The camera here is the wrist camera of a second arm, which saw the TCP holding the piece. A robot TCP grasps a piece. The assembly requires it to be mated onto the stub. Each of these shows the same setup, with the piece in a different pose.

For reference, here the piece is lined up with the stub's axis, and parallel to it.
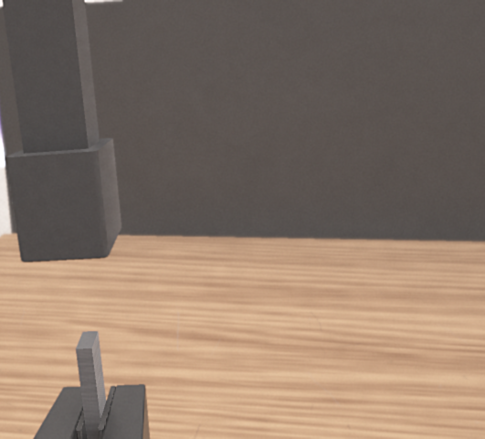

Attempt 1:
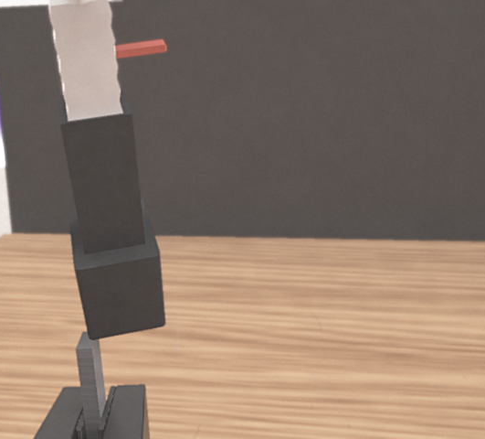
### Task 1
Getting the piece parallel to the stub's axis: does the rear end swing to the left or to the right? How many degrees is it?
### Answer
Right, 3°

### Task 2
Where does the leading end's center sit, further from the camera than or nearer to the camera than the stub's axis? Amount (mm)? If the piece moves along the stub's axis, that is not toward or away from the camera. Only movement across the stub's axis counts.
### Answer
Further, 7.0 mm

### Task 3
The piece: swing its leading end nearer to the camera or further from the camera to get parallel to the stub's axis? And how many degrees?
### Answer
Nearer, 20°

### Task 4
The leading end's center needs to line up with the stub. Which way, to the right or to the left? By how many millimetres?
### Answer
Left, 7.4 mm

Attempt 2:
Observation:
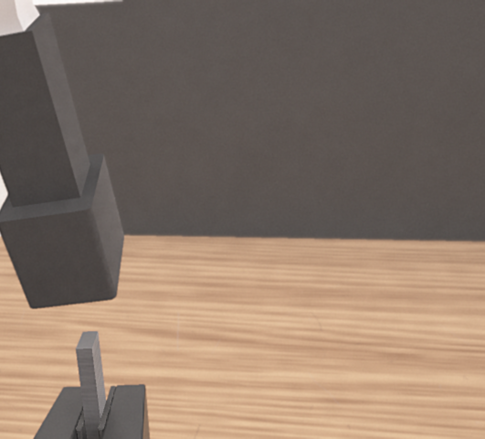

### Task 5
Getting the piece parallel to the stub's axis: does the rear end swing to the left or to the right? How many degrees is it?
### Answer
Right, 9°

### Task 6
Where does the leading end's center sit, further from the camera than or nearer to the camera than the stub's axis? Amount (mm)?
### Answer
Nearer, 2.7 mm

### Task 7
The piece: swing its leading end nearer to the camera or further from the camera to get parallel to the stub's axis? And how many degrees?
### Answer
Nearer, 16°

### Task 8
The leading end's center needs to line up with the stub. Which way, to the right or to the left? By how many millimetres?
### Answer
Left, 0.3 mm
